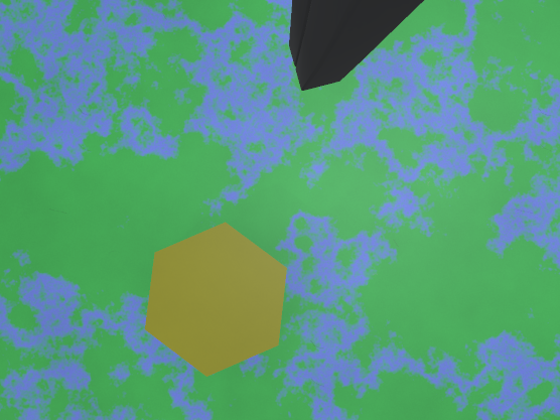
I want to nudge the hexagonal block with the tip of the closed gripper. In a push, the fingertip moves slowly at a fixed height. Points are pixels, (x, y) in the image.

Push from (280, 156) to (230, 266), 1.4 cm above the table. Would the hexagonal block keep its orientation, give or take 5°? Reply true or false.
true
